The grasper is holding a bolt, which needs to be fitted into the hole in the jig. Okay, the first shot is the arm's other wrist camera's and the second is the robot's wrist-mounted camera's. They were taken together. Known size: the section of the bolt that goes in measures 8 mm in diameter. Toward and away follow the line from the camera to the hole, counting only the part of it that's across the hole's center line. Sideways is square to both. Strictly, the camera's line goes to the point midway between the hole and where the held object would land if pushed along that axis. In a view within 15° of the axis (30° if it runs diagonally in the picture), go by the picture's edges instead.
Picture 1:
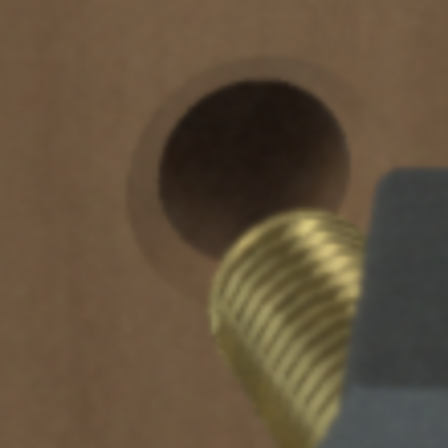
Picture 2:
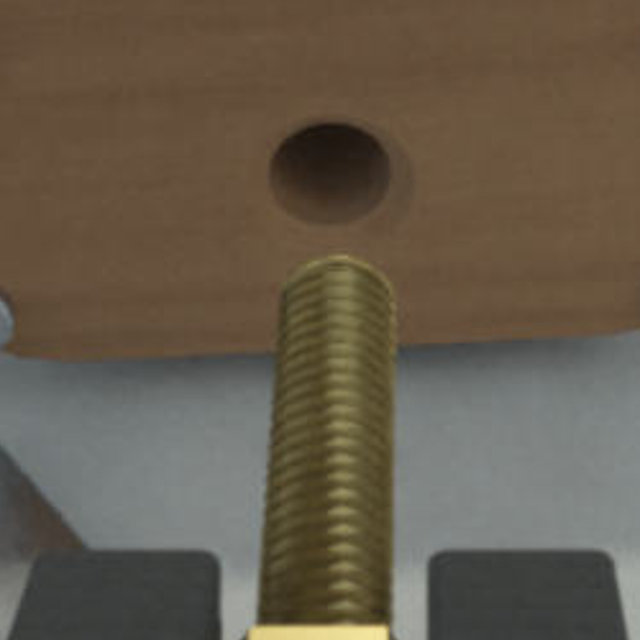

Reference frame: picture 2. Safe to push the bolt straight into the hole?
Not yet. Swing the bolt's back end 4° right and 7° toward the camera, pivoting on its leading end. Then push it straight in.
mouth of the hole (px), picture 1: [259, 184]
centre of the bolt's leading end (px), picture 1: [294, 292]
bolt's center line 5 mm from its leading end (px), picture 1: [329, 343]
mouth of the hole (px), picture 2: [330, 187]
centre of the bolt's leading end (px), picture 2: [337, 295]
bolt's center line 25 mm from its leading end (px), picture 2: [324, 609]
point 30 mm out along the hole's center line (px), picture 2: [348, 470]
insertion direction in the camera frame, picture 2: [-0.07, -0.43, 0.90]
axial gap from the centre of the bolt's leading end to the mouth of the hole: 13.5 mm
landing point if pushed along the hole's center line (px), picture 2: [330, 182]
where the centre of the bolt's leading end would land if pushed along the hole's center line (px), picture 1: [250, 185]
